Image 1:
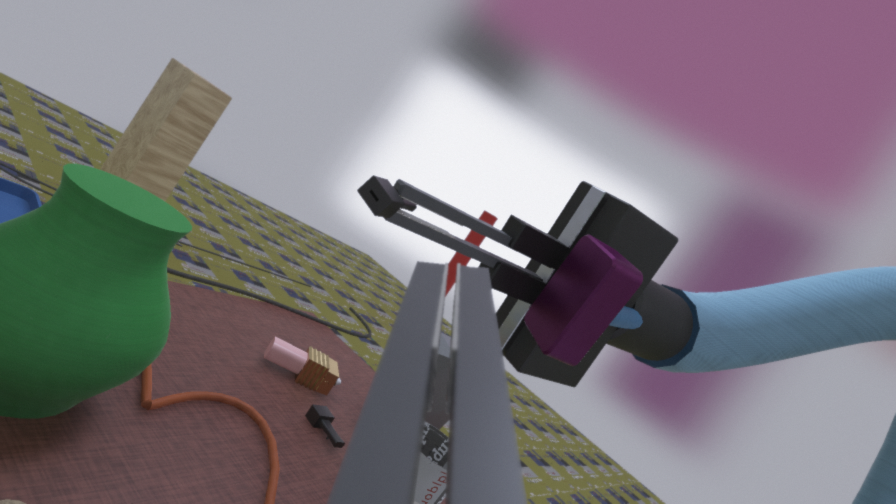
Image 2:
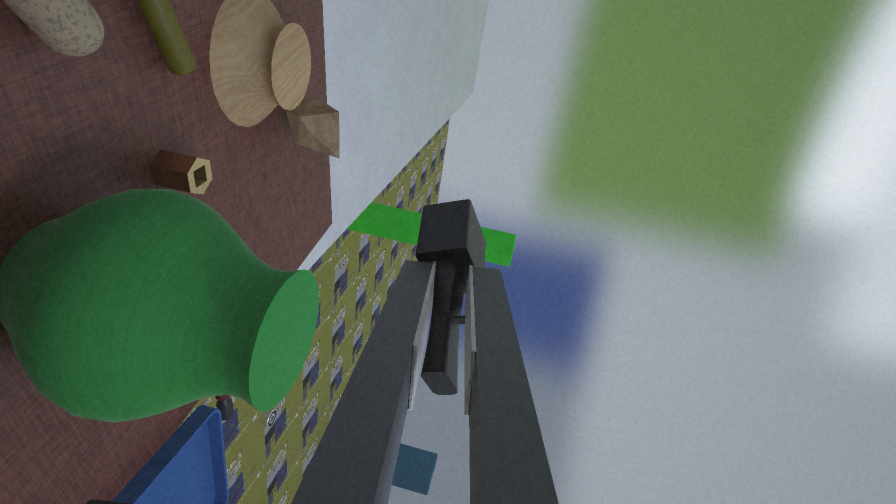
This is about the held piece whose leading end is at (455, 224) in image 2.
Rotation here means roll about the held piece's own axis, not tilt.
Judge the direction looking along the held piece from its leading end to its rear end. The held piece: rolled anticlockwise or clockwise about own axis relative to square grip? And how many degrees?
19.5° clockwise
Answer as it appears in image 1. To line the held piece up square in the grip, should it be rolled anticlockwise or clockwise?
anticlockwise
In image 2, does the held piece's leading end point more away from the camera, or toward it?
away
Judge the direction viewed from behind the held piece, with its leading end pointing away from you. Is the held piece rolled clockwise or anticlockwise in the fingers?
anticlockwise
